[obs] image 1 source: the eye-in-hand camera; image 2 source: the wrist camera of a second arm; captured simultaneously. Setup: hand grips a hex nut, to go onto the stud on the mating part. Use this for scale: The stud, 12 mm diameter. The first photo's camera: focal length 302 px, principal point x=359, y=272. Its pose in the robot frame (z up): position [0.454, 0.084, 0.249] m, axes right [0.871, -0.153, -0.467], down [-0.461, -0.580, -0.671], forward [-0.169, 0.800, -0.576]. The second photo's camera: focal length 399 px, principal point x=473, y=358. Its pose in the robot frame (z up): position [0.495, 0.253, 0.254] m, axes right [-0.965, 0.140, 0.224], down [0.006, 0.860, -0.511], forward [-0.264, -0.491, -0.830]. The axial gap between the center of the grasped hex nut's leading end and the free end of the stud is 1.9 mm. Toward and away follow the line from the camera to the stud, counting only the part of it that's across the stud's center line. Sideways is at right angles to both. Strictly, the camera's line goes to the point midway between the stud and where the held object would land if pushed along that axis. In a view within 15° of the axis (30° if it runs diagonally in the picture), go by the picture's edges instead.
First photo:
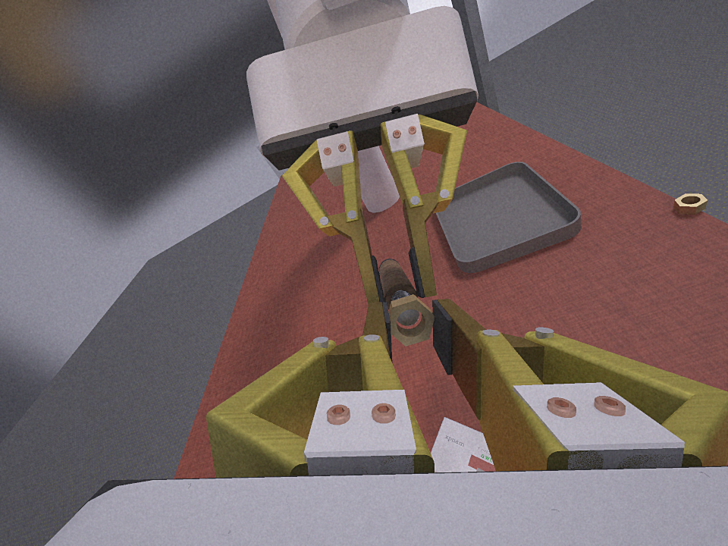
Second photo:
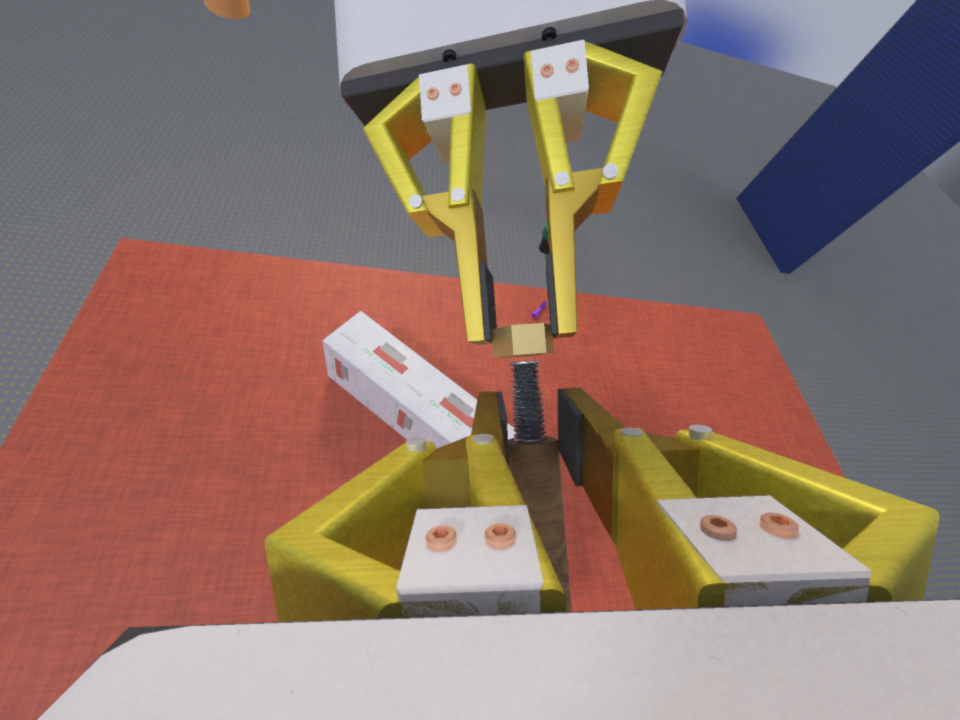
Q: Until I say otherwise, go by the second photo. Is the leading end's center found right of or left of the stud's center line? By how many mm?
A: 0.0 mm
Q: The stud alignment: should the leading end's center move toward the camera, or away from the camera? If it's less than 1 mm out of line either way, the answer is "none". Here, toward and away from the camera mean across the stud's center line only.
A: none
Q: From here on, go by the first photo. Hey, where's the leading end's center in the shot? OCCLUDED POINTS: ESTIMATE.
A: x=408, y=316
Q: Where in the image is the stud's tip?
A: x=407, y=315
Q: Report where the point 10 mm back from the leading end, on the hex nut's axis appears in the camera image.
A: x=410, y=323
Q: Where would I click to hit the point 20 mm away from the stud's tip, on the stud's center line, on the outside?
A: x=413, y=330
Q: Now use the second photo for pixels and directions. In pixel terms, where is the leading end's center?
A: x=523, y=356
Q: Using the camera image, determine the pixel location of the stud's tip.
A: x=524, y=361
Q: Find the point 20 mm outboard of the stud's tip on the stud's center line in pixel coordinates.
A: x=520, y=305
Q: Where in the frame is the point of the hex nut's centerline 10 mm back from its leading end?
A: x=521, y=328
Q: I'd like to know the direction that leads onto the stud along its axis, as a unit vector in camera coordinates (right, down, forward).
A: [0.07, 1.00, -0.04]
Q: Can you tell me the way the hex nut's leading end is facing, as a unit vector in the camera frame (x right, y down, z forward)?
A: [0.07, 1.00, -0.04]
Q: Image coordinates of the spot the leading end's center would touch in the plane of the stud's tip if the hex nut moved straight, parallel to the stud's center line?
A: x=524, y=361
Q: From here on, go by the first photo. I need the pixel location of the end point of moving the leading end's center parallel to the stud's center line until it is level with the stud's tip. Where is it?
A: x=407, y=314
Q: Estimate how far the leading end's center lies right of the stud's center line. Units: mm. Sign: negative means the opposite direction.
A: 0.1
